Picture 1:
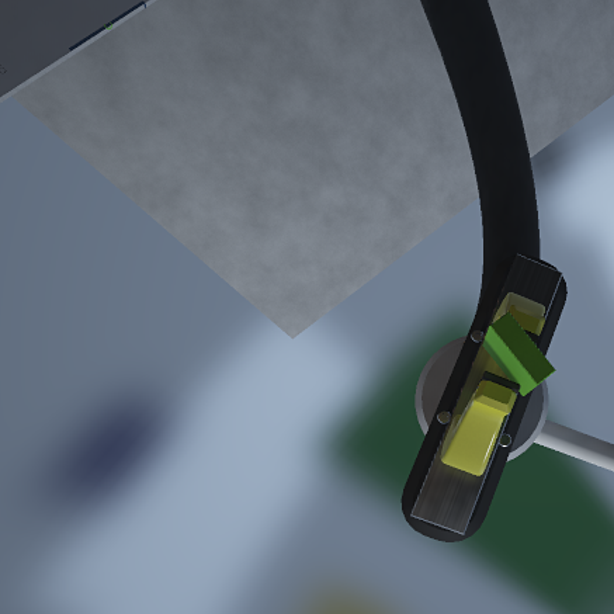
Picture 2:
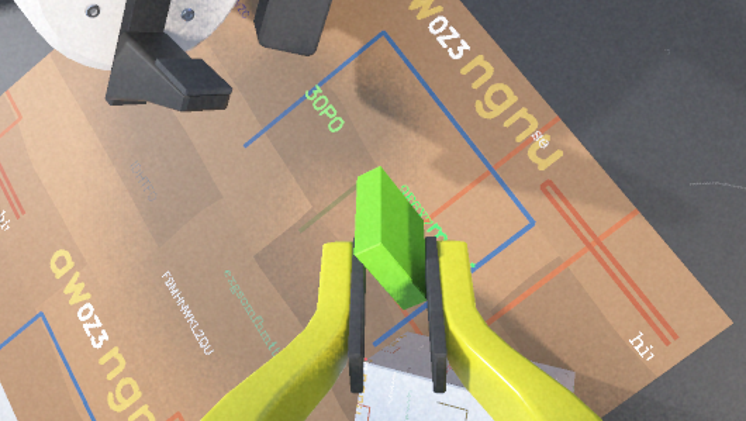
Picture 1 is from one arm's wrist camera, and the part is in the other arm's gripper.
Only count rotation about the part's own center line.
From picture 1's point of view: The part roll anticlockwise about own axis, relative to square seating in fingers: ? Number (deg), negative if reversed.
-30
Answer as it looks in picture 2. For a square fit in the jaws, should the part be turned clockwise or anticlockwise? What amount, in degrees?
30 degrees clockwise
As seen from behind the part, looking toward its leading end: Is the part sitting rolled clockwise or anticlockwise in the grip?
anticlockwise
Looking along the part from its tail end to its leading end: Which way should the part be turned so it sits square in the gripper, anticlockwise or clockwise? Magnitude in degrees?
30 degrees clockwise
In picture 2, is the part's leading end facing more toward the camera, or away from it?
away
